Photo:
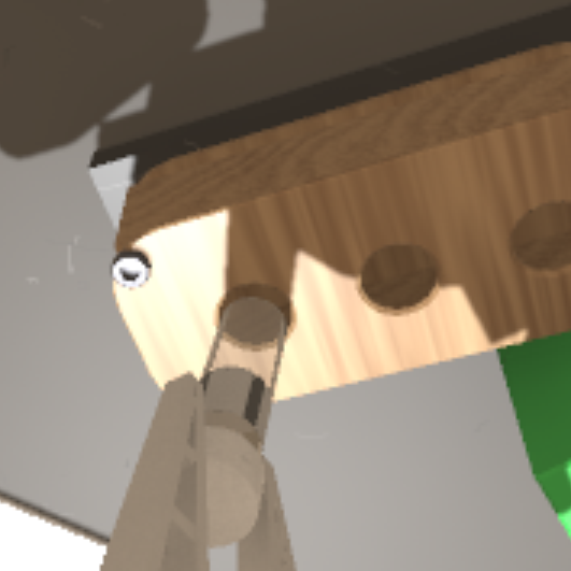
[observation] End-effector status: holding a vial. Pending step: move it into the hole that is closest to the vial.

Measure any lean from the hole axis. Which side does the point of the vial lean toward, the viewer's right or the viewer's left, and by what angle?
The viewer's right, 6°
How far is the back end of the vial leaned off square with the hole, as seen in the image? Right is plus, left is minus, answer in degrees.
-6°
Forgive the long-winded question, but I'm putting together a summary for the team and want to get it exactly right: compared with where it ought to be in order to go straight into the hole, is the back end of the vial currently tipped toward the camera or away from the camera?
Toward
